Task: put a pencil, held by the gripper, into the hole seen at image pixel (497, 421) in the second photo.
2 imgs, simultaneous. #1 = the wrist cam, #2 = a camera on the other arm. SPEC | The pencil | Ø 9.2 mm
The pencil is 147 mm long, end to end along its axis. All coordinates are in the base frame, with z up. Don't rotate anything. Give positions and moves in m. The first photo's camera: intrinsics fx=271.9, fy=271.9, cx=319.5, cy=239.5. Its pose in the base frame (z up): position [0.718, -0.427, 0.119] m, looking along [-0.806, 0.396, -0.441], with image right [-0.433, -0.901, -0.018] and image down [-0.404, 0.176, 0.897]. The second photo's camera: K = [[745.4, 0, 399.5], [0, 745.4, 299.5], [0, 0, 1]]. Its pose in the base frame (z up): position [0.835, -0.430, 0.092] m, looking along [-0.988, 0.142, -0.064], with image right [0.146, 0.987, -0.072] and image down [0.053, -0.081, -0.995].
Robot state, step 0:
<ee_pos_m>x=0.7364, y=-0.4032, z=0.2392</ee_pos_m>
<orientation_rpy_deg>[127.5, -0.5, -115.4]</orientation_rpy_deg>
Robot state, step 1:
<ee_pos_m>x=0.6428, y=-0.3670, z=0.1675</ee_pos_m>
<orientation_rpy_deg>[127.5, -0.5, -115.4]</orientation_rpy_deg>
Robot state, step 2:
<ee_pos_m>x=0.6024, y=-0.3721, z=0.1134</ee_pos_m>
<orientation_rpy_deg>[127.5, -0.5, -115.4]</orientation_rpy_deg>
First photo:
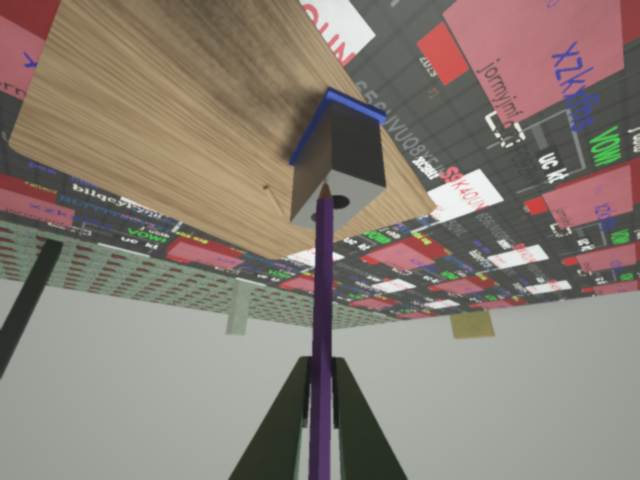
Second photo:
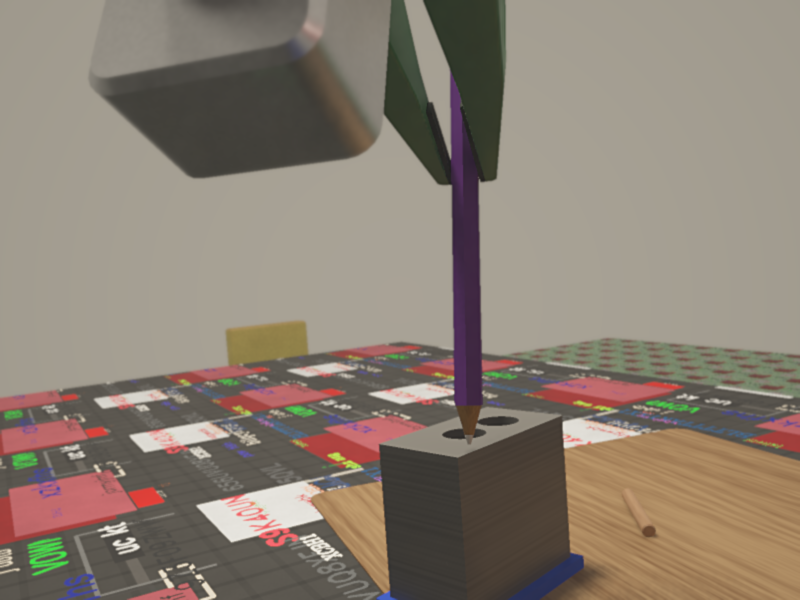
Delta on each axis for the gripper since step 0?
x=-0.1340, y=0.0311, z=-0.1258
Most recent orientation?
[127.5, -0.5, -115.4]
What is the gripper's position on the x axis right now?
0.6024 m
